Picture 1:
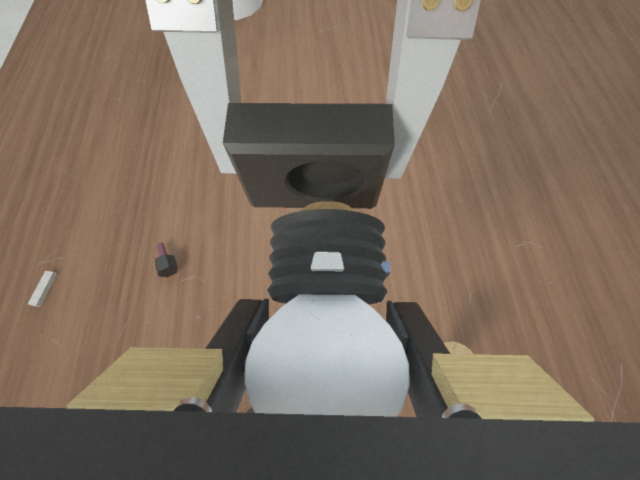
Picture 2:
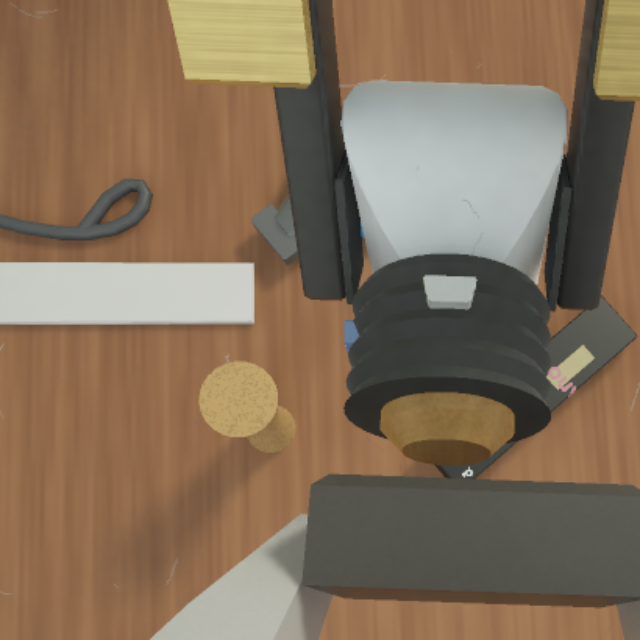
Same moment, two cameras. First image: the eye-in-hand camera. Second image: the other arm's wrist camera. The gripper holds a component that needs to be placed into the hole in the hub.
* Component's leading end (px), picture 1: (327, 210)
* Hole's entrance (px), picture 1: (326, 183)
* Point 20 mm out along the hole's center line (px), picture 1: (325, 241)
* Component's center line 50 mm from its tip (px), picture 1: (326, 376)
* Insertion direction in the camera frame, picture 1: [0.02, -0.94, 0.35]
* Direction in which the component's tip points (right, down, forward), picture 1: [0.01, -0.96, 0.29]
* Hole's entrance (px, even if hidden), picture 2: (448, 498)
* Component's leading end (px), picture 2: (446, 453)
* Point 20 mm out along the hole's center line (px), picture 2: (453, 383)
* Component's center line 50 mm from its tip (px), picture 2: (455, 203)
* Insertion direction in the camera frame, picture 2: [-0.03, 0.97, -0.24]
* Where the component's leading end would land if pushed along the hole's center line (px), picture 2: (444, 501)
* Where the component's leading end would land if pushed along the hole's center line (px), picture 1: (328, 187)

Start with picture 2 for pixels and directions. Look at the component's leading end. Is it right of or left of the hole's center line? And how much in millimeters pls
Left, 0.6 mm

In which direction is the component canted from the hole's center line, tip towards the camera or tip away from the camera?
Towards

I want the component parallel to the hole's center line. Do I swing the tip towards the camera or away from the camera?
Away

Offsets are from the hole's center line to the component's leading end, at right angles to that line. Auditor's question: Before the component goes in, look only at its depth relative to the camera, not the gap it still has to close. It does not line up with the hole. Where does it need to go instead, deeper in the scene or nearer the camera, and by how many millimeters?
Nearer the camera, 2.7 mm

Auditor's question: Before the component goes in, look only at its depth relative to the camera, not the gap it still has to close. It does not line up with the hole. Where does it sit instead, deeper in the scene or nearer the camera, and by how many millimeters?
Deeper in the scene, 2.7 mm
